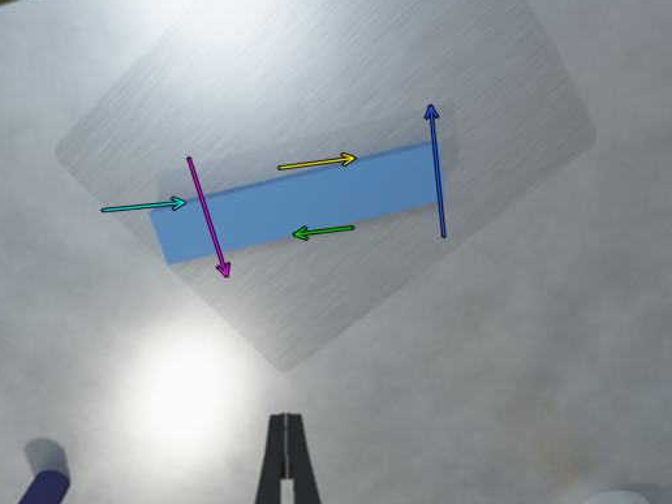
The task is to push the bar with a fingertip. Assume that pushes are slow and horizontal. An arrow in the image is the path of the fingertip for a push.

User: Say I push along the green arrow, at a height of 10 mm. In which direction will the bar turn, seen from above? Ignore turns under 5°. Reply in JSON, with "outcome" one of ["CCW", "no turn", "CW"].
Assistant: {"outcome": "no turn"}
